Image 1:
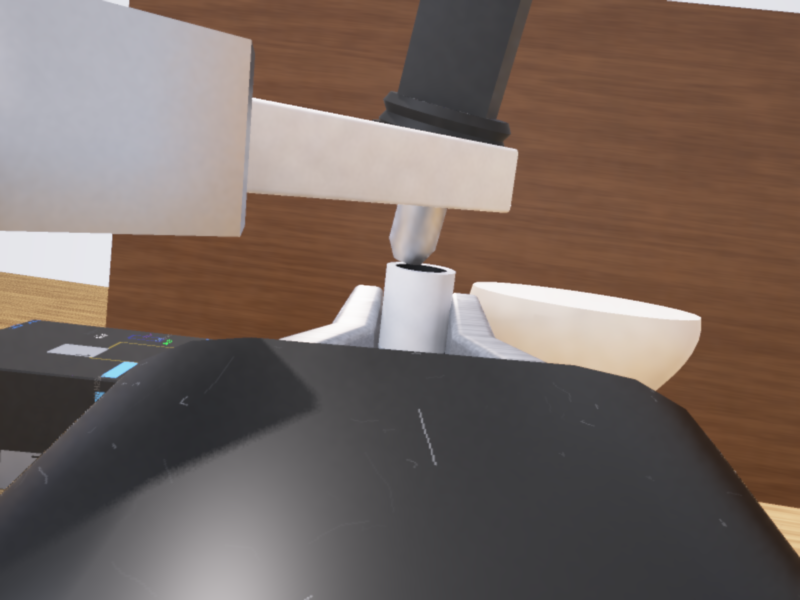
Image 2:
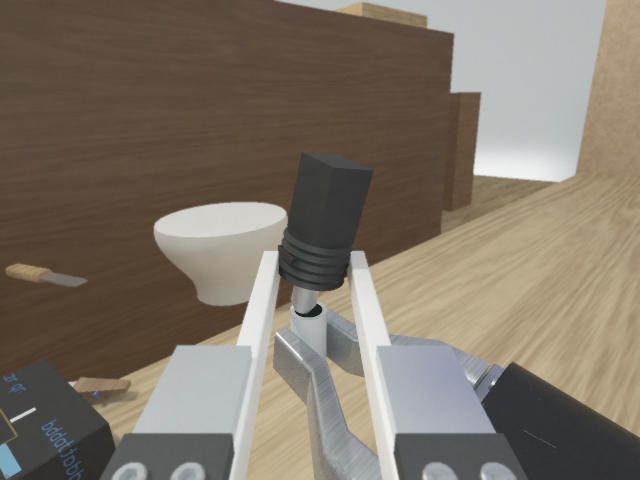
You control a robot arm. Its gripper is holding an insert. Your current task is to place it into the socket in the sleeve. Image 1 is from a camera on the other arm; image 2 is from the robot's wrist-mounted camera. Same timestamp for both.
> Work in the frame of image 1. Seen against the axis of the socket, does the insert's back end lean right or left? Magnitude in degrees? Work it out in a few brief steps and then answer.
Tip at (407, 259)
30 mm back along its center line: (448, 111)
If it were straight, that would be at (425, 107)
The difference has a component of 23.5 px right
At about 5.21 px/mm, that's 23.5 / 5.21 = 4.5 mm
Its back end leans asin(4.5 / 30) = 9° that way, so its tip points left
=> Right, 9°

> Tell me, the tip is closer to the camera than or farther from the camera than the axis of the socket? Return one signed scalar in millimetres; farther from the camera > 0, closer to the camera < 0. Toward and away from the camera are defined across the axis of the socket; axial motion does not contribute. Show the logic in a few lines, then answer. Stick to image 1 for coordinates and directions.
Image 1: tip at (407, 259), socket at (421, 268)
Image 2: tip at (301, 309), socket at (308, 309)
Let g be the gap along the axis, d the offset away from image 1's camera, and s the offset to the right in image 1
s ≈ -2.9 mm
In image 1 it looks 1.4 mm out along the axis: 0.99 g + 0.13 d = 1.4
In image 2 it looks -2.5 mm across the axis (right is positive): -0.7 d + 0.71 s = -2.5
Solving: g = 1.3 mm, d = 0.6 mm
=> +0.6

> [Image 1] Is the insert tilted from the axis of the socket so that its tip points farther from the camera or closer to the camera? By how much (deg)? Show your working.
If it were straight, the insert would be seen about 83° from end-on
It's seen about 74° from end-on
Its back end leans 83 - 74 = 9° closer to the camera, so its tip points farther from the camera
=> Farther, 9°

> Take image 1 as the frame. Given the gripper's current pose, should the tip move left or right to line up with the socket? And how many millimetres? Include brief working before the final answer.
Tip at (407, 259), socket at (421, 268)
Gap along the axis ≈ 1.3 mm
Pushed straight in, it lands at (407, 265)
Its miss has a component of 14.3 px left
Scale that way ≈ 4.88 px/mm
Offset = 14.3 / 4.88 = 2.9 mm
=> Right, 2.9 mm
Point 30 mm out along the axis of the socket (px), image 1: (439, 116)
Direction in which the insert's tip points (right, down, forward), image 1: [-0.25, 0.91, 0.34]
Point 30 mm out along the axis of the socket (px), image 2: (308, 236)
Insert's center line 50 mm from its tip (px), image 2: (332, 180)
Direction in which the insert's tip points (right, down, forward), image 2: [-0.21, 0.90, 0.38]
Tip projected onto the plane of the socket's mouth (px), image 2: (301, 312)

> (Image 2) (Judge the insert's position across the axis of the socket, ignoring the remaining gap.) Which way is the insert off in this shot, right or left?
It's off to the left.

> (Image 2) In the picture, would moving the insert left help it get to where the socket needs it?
No

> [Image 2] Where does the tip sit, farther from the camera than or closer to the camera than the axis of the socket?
Closer

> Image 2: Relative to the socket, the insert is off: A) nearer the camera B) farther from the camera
A

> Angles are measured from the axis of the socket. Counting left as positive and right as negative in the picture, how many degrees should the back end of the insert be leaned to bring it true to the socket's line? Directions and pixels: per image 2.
12°
